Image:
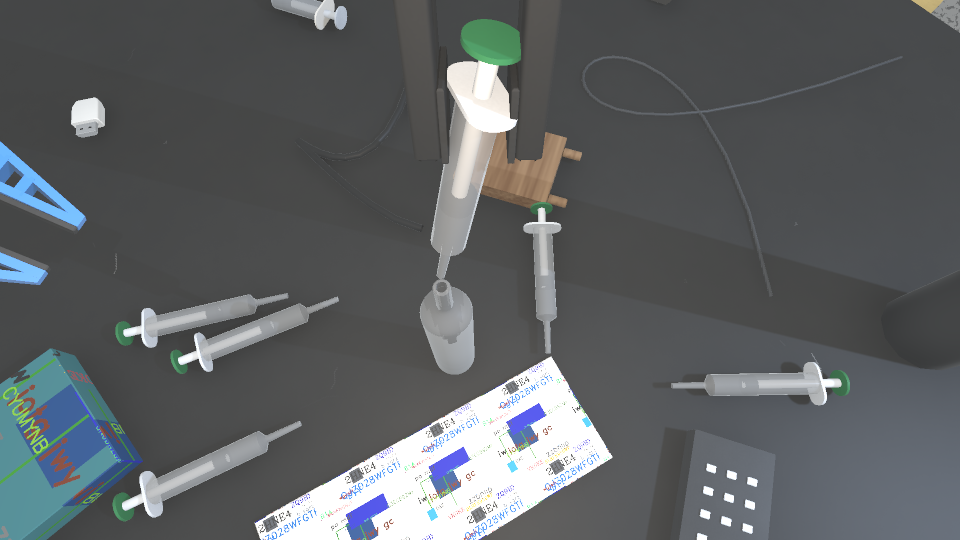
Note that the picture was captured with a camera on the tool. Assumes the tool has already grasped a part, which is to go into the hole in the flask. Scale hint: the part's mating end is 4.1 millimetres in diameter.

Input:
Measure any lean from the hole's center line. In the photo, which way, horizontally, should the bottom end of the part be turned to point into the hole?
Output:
Right
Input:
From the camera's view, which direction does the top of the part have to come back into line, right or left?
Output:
Left
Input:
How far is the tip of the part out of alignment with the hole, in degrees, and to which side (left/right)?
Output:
13 degrees, left
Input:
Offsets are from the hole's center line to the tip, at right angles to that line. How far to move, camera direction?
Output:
2 mm toward the camera.
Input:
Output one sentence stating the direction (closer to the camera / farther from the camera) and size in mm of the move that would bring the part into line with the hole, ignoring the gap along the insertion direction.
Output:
Move it 2 mm closer to the camera.
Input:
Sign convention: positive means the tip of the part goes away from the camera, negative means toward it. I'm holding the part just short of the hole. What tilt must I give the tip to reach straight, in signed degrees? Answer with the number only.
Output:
9
